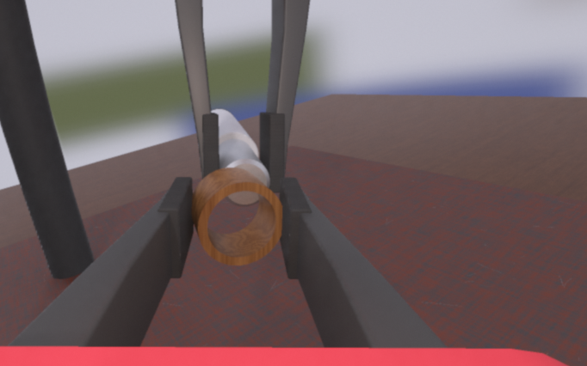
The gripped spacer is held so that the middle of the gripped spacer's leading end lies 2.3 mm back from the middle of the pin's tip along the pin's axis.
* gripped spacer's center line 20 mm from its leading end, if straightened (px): (234, 224)
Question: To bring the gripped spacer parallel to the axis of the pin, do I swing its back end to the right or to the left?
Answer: left
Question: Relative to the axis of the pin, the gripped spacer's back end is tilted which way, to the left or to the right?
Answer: right
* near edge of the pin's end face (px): (238, 164)
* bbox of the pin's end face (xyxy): [224, 163, 266, 204]
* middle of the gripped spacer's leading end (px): (229, 205)
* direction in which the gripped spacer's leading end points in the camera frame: [-0.26, -0.24, 0.93]
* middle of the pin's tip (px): (245, 184)
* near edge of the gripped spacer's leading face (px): (216, 170)
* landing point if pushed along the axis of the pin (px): (228, 203)
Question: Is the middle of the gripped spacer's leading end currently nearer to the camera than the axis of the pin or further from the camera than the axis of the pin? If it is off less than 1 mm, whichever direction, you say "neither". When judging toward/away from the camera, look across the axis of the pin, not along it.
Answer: further
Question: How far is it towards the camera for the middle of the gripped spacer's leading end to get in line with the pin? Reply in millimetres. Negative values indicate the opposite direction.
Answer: 5.3
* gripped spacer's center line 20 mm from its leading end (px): (241, 223)
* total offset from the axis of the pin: 10.8 mm
